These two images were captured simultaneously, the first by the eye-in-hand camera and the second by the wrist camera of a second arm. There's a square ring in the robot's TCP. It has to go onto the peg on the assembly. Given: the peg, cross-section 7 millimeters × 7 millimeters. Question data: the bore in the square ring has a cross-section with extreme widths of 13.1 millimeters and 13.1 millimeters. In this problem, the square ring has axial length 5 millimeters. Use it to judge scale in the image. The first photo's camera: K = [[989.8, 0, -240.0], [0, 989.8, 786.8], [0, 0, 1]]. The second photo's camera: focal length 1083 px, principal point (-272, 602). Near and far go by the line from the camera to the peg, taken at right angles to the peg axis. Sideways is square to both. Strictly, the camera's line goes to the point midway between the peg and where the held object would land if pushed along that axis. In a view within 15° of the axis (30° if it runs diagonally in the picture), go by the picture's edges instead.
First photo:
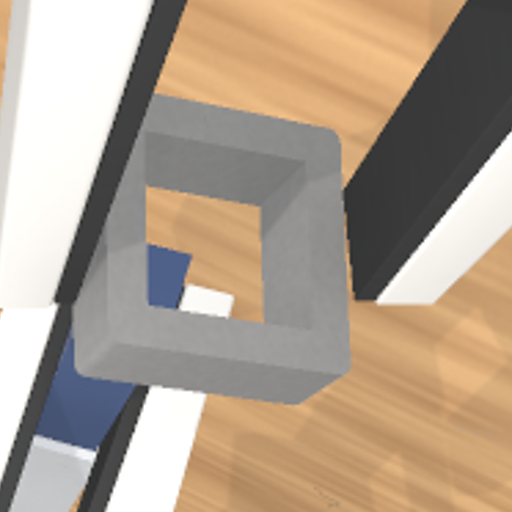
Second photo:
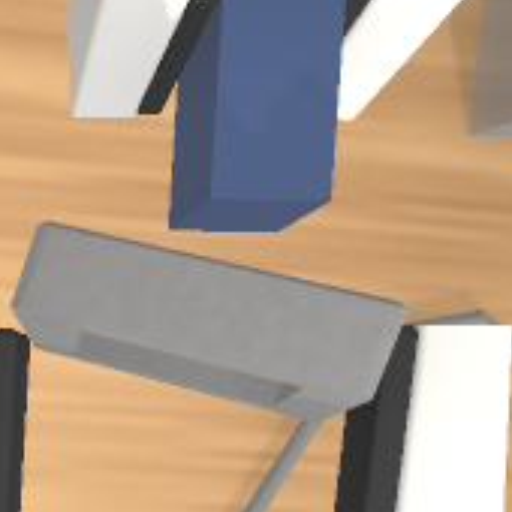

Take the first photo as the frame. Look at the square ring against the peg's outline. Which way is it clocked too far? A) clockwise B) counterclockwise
B
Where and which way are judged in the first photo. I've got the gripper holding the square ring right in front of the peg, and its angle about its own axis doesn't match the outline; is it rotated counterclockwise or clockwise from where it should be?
It's rotated 17° counterclockwise from where it should be.
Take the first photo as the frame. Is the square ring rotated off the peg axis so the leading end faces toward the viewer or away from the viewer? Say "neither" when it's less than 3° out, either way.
toward
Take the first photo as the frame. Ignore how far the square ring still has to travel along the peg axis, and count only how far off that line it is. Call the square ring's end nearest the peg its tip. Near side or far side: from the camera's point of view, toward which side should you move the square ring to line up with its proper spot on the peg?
Far side
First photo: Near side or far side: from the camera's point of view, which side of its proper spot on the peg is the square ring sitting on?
Near side
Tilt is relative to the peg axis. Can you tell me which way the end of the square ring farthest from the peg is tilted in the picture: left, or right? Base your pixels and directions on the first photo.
Right
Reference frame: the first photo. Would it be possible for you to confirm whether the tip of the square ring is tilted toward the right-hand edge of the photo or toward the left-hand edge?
It is tilted toward the left-hand edge.
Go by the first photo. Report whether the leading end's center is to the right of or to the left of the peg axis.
right
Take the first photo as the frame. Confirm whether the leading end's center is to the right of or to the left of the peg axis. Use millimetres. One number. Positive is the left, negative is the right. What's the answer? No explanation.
-3.0
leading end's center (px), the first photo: (186, 273)
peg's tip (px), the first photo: (137, 283)
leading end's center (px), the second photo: (204, 290)
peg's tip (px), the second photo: (245, 216)
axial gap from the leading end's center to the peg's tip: 4.9 mm
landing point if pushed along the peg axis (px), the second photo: (209, 208)
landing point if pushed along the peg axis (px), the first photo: (165, 309)
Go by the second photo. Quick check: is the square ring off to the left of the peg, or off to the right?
It's off to the left.
